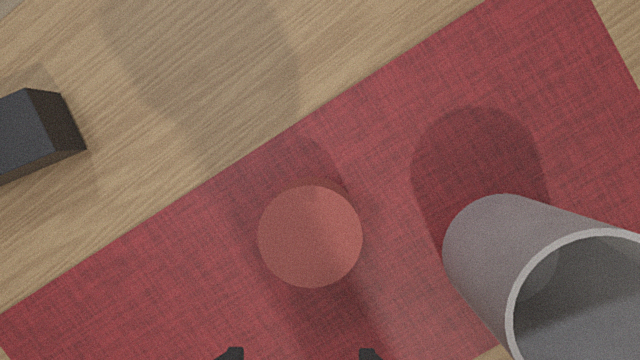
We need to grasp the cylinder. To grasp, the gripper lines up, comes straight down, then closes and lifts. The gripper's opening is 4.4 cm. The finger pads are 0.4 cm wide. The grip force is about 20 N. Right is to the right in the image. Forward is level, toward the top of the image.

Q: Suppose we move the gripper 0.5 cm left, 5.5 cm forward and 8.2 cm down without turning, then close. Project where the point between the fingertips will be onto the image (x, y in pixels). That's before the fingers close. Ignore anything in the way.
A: [302, 184]

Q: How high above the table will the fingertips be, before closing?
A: 4.8 cm

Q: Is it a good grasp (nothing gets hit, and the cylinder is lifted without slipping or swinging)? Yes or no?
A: No
